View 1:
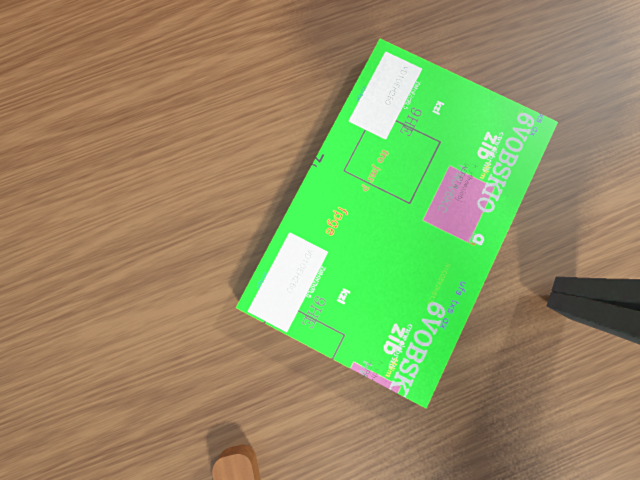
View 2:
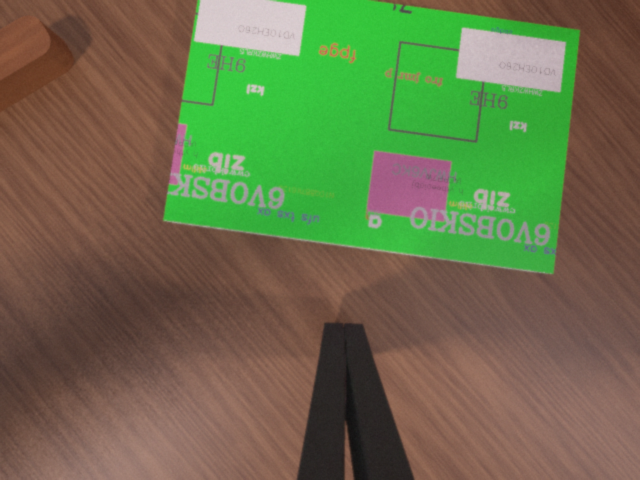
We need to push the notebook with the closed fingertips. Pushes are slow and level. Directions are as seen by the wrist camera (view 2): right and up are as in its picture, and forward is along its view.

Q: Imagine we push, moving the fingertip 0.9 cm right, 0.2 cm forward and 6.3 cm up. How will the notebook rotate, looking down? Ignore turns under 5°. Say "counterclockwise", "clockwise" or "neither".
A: neither

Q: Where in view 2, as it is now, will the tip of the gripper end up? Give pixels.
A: (364, 189)

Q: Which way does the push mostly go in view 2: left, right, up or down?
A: up

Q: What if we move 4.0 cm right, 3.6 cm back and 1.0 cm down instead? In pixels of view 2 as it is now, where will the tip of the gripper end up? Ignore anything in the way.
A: (489, 419)

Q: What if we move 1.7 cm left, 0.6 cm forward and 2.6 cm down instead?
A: (300, 398)

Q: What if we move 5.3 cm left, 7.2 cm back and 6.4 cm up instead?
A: (68, 112)

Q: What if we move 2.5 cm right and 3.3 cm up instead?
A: (403, 261)

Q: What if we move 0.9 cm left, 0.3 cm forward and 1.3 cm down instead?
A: (319, 371)

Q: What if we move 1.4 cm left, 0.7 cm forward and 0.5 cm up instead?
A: (307, 325)

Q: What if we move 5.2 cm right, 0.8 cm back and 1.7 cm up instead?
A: (481, 305)
